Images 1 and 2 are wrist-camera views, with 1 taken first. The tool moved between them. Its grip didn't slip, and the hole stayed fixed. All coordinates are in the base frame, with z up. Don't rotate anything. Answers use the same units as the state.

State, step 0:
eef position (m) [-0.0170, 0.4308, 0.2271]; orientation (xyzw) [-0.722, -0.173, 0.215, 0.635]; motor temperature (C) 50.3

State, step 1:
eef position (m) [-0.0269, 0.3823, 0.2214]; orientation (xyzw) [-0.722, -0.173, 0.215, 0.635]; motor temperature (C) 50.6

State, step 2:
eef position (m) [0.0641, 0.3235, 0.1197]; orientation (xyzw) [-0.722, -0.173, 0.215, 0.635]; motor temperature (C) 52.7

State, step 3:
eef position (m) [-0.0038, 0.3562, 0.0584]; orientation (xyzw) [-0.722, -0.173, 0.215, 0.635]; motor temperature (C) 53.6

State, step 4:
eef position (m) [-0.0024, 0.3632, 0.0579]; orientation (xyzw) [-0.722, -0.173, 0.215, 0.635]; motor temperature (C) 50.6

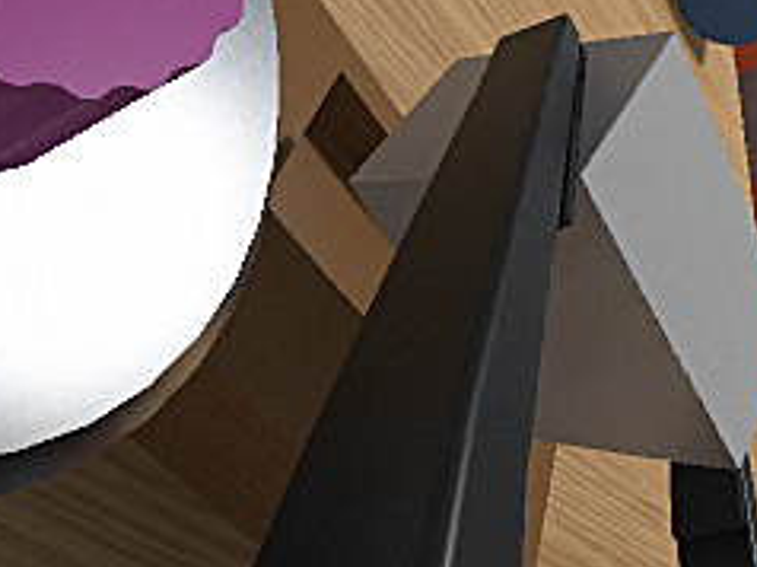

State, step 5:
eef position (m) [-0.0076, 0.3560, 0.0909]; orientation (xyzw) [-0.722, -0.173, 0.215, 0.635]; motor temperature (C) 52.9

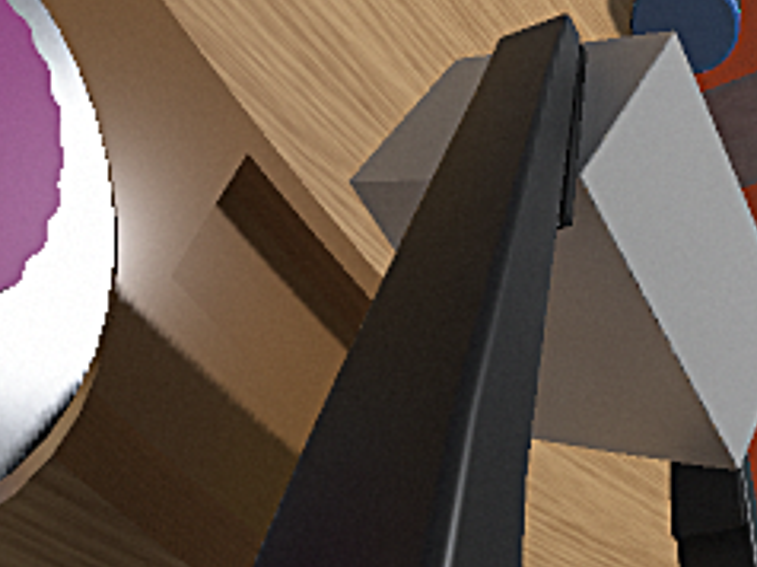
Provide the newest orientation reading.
[-0.722, -0.173, 0.215, 0.635]

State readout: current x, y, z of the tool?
[-0.0076, 0.3560, 0.0909]
